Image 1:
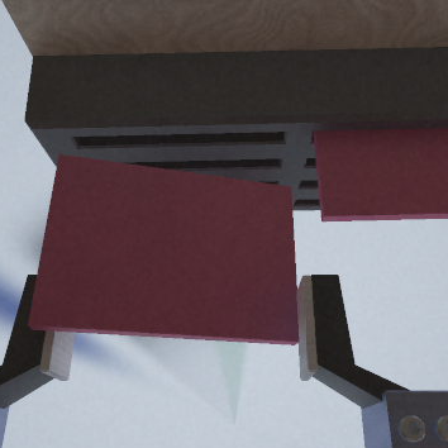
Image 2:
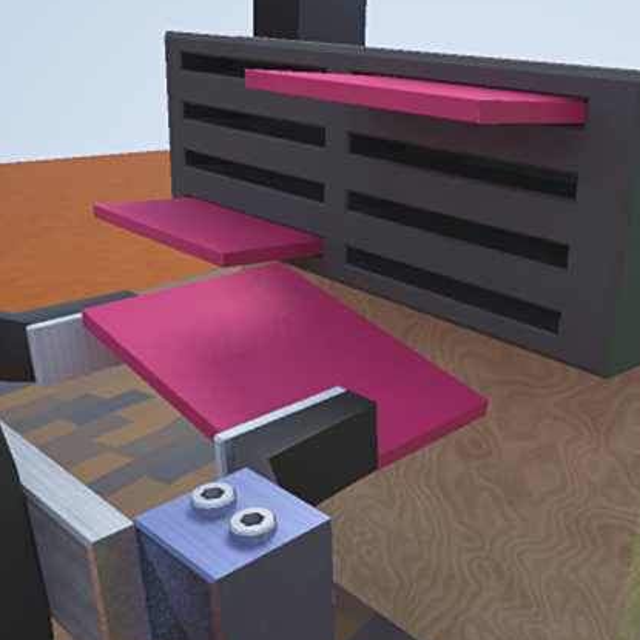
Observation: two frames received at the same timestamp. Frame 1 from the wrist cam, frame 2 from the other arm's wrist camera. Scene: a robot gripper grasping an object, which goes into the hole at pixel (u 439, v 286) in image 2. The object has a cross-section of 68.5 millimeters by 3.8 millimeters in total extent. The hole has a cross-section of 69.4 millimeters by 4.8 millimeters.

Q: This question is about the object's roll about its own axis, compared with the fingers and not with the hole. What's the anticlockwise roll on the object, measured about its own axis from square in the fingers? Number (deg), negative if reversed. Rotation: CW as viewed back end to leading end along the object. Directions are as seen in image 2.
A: -13

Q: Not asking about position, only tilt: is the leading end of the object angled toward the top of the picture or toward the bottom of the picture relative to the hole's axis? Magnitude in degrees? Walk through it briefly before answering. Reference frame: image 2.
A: Leading end at [375, 331]
50 mm back along its center line: [177, 401]
If it were straight, that would be at [171, 380]
The difference has a component of 21.1 px toward the bottom of the picture
At about 5.44 px/mm, that's 21.1 / 5.44 = 3.9 mm
Its back end leans asin(3.9 / 50) = 4° that way, so its leading end points toward the top of the picture
Answer: 4 deg up

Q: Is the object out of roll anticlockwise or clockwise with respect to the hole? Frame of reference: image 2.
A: Clockwise

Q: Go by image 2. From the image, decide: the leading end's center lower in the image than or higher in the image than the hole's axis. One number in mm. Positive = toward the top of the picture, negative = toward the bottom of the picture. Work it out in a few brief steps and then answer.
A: Leading end at [375, 331], hole at [439, 286]
Gap along the axis ≈ 18.6 mm
Pushed straight in, it lands at [432, 317]
Its miss has a component of 29.5 px toward the bottom of the picture
Scale that way ≈ 4.18 px/mm
Offset = 29.5 / 4.18 = 7.1 mm
Answer: -7.1

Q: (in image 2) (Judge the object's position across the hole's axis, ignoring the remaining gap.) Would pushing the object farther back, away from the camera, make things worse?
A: Yes
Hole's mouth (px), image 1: [180, 140]
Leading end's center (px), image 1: [181, 174]
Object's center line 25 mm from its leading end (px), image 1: [177, 249]
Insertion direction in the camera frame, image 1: [-0.03, -0.96, 0.28]
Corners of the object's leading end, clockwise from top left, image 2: [281, 261], [489, 400], [485, 415], [280, 275]
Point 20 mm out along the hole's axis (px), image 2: [376, 299]
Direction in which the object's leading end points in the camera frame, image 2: [0.66, -0.29, 0.70]
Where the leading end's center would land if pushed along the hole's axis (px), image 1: [181, 122]

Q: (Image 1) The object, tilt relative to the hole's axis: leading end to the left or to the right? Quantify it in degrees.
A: 2 deg right

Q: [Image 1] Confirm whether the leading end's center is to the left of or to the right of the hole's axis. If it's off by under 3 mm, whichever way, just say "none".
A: none

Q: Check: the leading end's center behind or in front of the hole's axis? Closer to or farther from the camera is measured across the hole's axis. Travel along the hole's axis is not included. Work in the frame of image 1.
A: In front
